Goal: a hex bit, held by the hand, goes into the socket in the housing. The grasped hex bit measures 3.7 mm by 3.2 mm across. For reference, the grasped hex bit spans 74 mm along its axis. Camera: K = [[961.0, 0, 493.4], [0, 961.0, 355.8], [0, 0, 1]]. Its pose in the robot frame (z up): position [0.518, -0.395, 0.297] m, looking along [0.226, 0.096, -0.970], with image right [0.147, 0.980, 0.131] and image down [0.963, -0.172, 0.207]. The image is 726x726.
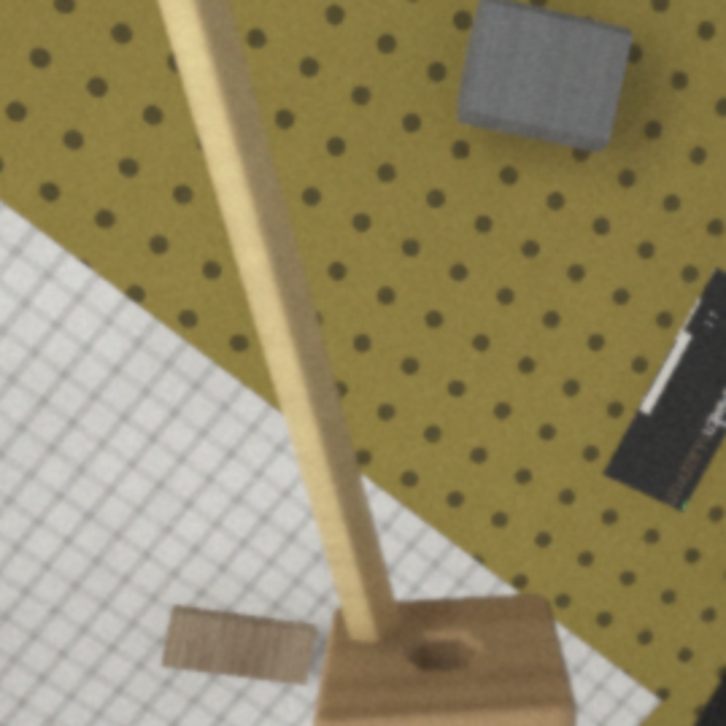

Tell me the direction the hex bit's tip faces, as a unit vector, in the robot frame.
[0.99, 0.07, -0.11]
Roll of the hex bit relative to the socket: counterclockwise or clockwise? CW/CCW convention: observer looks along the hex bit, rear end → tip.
Clockwise
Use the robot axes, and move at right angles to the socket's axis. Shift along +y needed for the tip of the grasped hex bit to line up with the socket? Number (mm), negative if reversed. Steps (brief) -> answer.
Move right ≈ 4.1 mm, along [0.12, 0.99, 0.02]
Move farther from the camera ≈ -0.8 mm, along [-0.03, 0.03, -1.00]
y: 4.1 × 0.99 + -0.8 × 0.03 = 4.0 mm
Answer: +4.0
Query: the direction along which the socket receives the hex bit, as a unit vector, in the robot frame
[0.99, -0.12, -0.03]
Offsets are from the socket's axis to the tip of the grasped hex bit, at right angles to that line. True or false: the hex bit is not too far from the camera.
False
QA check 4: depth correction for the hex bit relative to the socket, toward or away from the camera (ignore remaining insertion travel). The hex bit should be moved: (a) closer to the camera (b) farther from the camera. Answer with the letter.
a
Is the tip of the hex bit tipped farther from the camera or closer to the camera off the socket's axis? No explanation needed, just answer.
Farther
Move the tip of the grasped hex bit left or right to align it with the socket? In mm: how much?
4.1 mm right
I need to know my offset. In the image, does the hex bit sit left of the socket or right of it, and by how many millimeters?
Left of it, 4.1 mm
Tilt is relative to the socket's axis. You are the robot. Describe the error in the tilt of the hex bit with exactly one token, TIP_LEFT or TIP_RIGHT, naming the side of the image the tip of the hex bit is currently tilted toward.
TIP_RIGHT
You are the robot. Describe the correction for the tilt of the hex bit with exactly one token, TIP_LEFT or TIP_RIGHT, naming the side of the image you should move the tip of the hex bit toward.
TIP_LEFT
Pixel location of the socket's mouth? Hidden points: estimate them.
(443, 649)
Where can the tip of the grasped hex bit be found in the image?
(375, 627)
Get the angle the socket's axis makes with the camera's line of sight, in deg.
59
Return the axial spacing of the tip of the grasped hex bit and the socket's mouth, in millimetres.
1.5
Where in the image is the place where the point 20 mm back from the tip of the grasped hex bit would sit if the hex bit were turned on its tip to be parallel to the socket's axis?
(357, 310)
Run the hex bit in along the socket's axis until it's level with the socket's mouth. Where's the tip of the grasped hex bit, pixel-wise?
(377, 648)
